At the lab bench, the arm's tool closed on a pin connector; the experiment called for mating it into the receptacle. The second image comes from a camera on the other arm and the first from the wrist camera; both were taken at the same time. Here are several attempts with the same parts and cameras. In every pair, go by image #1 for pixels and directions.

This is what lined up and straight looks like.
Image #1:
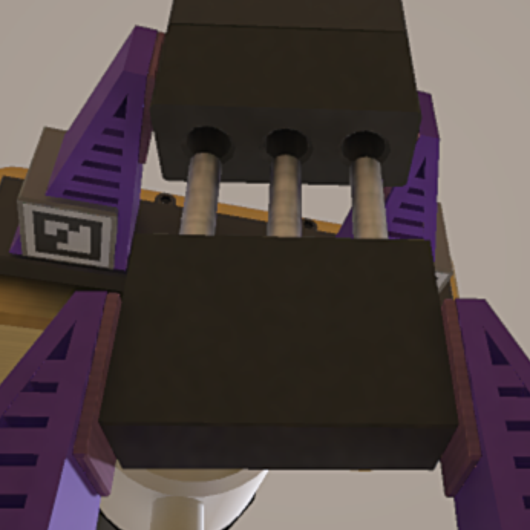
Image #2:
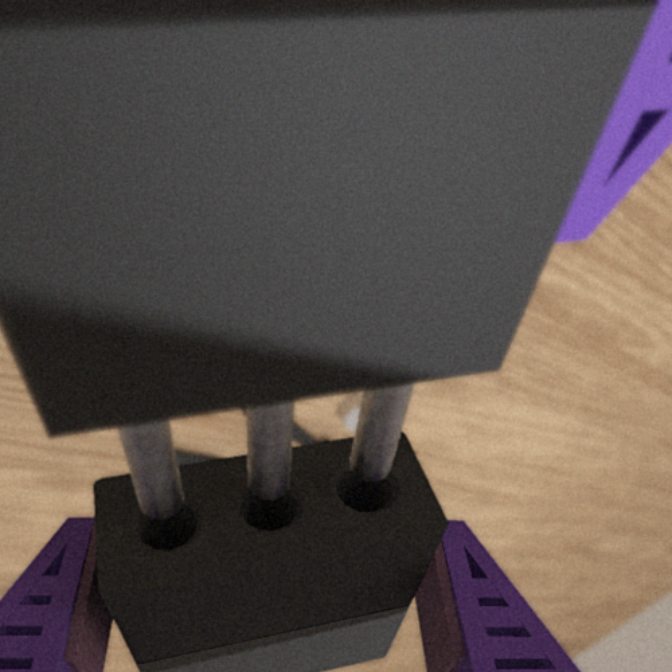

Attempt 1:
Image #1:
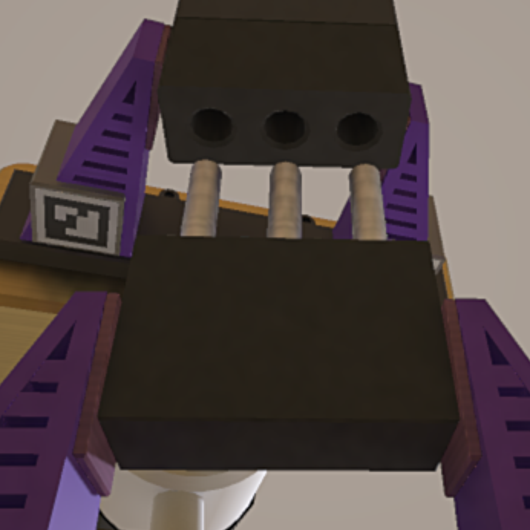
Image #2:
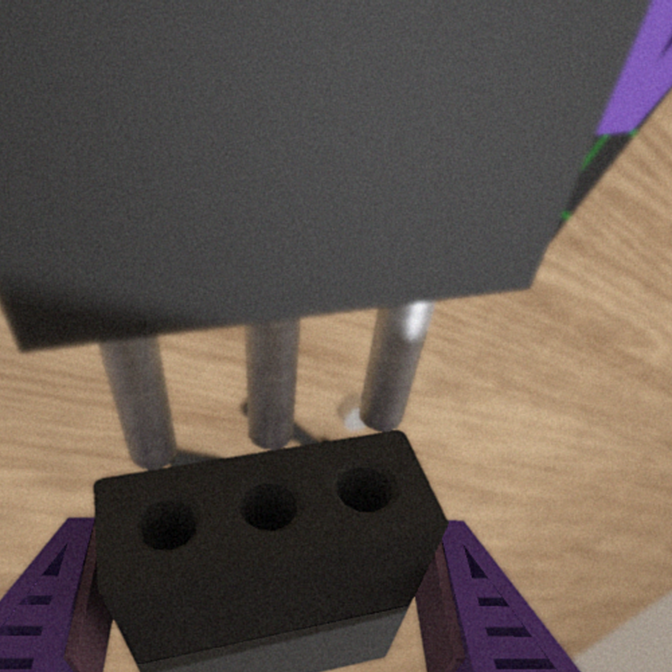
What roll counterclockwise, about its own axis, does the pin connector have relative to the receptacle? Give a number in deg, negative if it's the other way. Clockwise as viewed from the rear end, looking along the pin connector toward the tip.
0
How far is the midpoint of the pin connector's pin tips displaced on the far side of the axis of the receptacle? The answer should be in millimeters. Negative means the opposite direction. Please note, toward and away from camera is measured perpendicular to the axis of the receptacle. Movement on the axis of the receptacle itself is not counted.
-0.8
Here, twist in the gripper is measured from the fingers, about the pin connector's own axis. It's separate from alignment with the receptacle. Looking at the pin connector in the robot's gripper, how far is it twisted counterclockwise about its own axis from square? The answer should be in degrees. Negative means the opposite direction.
0
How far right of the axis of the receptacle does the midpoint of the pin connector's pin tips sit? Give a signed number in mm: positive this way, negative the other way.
0.3
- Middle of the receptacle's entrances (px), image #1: (284, 130)
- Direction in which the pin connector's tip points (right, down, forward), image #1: [-0.02, -0.76, 0.65]

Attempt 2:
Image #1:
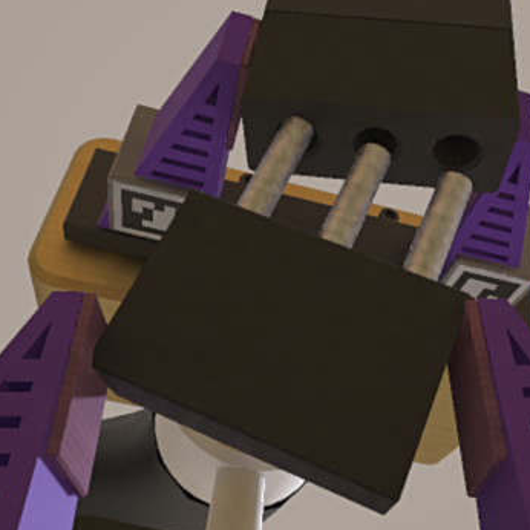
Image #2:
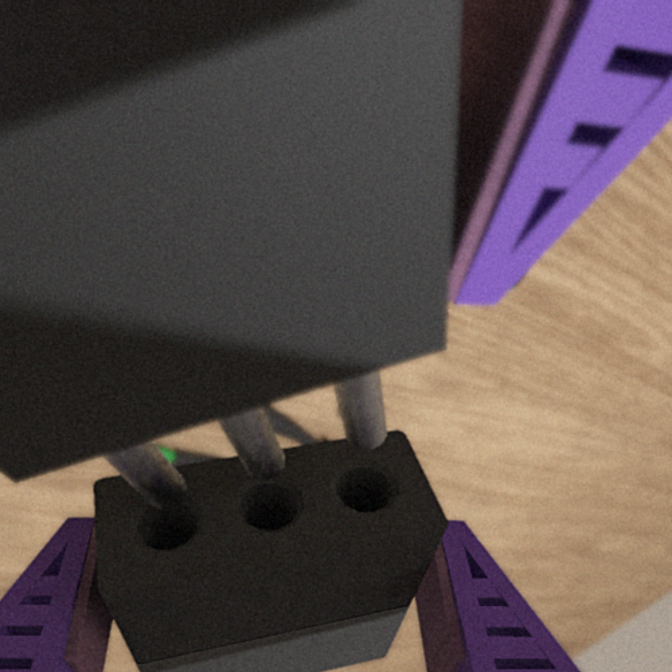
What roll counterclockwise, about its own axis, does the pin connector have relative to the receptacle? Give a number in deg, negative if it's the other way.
-2
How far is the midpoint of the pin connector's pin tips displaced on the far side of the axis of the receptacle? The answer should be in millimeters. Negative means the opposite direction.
-2.8
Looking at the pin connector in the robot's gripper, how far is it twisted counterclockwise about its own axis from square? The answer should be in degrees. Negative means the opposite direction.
2
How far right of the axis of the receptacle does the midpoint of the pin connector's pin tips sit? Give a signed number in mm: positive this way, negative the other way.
0.2
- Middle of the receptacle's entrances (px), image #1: (374, 147)
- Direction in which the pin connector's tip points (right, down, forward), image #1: [0.39, -0.81, 0.43]

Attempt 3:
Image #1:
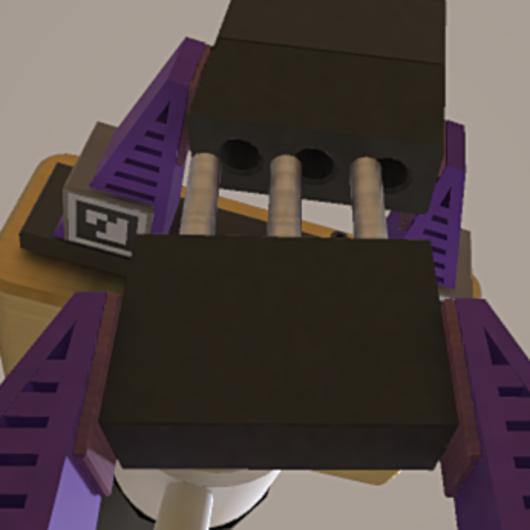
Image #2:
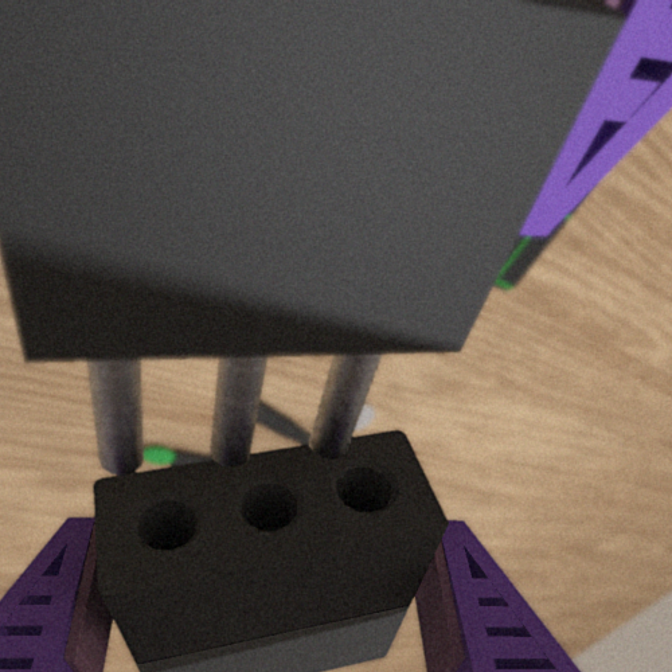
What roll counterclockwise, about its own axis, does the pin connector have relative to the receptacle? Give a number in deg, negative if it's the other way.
0
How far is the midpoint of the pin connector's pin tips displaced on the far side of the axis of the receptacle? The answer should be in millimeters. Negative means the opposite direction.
-4.1
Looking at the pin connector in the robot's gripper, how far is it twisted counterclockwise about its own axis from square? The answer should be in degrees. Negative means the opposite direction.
0
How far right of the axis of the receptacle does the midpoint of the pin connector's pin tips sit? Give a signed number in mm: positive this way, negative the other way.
-4.1
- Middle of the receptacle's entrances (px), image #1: (312, 167)
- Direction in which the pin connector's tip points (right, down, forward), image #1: [-0.01, -0.79, 0.62]
